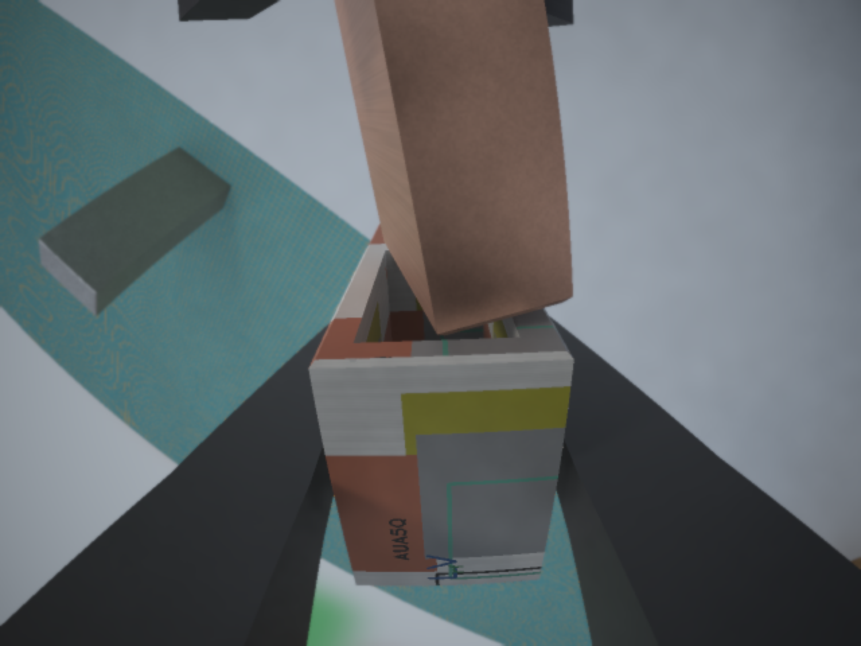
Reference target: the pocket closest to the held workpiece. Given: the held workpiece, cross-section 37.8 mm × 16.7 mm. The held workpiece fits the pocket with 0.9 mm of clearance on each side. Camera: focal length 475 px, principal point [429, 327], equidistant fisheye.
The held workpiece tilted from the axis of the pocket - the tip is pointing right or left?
Right
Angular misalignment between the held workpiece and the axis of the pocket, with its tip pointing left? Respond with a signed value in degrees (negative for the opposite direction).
-7
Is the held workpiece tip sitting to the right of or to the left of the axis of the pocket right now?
Right
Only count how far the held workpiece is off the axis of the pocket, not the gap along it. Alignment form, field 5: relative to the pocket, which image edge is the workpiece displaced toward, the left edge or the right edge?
Right edge
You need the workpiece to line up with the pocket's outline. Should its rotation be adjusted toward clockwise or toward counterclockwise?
It should be adjusted toward clockwise.
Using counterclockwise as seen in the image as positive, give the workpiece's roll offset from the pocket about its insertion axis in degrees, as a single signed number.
14
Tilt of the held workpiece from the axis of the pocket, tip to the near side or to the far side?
Far side
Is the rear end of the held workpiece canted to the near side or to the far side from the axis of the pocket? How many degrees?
Near side, 5 degrees
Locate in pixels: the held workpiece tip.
[459, 268]
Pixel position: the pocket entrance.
[435, 282]
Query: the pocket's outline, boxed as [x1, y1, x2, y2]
[353, 246, 519, 343]
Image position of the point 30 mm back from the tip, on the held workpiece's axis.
[425, 61]
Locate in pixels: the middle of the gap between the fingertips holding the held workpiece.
[400, 6]
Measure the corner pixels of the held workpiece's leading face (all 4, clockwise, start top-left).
[391, 246], [468, 227], [562, 302], [444, 335]
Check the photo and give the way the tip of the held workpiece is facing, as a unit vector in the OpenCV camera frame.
[0.17, 0.86, 0.47]
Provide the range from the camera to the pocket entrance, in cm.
7.1 cm
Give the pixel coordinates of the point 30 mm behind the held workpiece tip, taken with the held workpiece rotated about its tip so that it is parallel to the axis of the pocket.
[453, 60]
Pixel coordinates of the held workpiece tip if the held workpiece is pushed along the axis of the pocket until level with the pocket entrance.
[460, 281]
